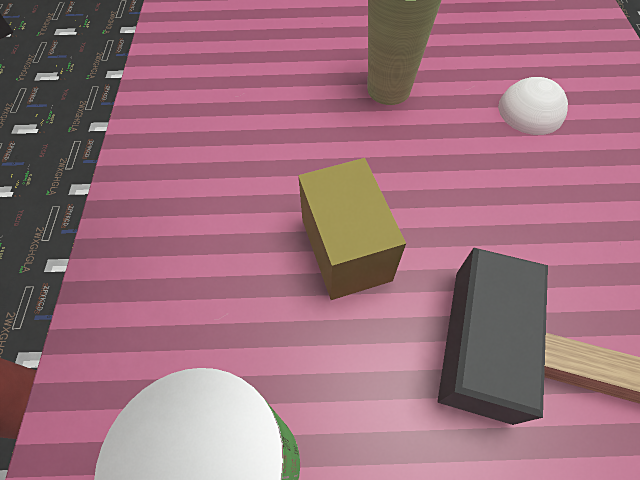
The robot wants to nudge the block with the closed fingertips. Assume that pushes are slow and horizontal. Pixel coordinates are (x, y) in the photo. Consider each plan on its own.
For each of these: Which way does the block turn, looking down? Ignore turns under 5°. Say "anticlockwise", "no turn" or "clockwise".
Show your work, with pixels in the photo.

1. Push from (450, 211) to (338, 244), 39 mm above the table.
Center of mass: (347, 230)
Looking along the push, its line passes 13 mm left of the center of mass.
Pushing on the left turns it clockwise.
Answer: clockwise

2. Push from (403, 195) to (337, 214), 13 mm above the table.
Center of mass: (347, 230)
Looking along the push, its line passes 25 mm right of the center of mass.
Pushing on the right turns it counterclockwise.
Answer: anticlockwise

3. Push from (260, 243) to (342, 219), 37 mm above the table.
Center of mass: (347, 230)
Looking along the push, its line passes 5 mm left of the center of mass.
Pushing on the left turns it clockwise.
Answer: clockwise
